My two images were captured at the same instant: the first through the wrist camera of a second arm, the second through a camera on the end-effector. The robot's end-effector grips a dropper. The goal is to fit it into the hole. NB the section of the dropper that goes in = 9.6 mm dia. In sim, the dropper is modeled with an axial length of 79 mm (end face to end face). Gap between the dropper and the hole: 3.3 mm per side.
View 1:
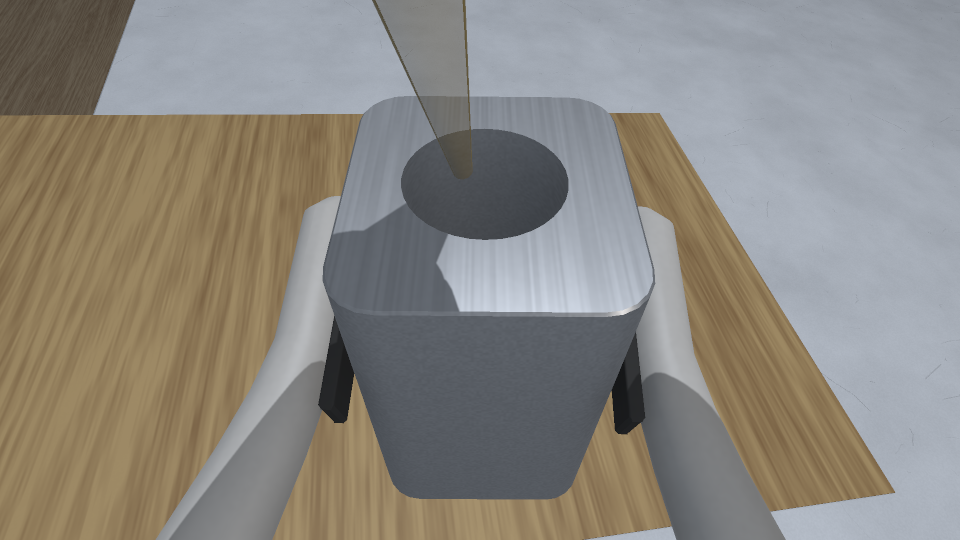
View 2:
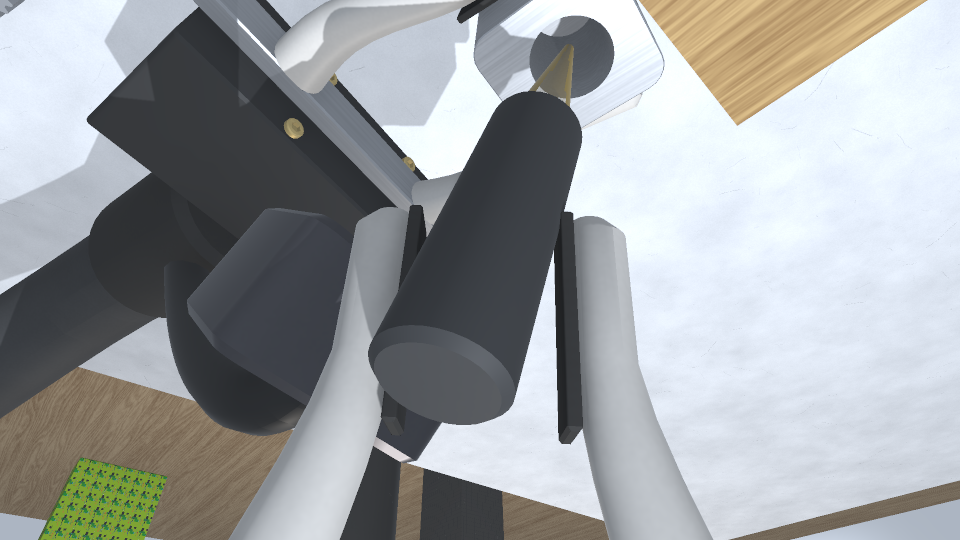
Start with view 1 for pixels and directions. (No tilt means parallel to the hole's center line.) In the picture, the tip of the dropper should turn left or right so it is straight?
left

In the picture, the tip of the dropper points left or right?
right

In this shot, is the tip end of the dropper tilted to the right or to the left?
It's tilted to the right.

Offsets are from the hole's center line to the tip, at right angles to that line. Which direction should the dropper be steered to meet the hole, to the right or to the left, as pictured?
It should be steered to the right.

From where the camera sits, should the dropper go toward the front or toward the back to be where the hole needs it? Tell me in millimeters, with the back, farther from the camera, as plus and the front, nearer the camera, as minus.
-0.6 mm

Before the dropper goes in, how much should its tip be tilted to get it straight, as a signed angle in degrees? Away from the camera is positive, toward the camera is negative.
-10°
